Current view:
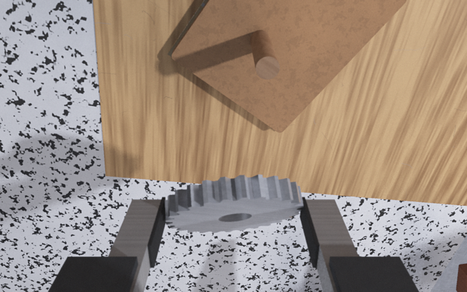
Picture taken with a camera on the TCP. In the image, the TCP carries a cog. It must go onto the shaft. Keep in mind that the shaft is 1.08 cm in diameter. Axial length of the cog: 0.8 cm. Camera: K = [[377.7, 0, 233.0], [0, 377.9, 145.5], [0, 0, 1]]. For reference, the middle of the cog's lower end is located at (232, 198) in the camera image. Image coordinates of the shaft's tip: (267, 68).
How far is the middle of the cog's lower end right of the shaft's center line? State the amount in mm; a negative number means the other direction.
-21.4

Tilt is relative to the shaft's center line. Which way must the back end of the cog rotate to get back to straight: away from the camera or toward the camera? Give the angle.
Toward the camera, 35°

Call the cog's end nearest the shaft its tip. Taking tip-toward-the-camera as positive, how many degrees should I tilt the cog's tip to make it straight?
-35 degrees

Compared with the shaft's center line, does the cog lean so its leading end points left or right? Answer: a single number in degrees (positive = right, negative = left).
-1

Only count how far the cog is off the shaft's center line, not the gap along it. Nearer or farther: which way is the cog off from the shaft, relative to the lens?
Farther

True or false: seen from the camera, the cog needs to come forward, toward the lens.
True
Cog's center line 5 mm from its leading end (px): (234, 210)
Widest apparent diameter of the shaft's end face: 24 px
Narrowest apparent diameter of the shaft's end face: 23 px
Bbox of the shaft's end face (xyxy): [255, 56, 279, 79]
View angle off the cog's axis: 74°
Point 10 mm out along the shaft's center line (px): (270, 76)
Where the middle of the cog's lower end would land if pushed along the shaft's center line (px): (231, 147)
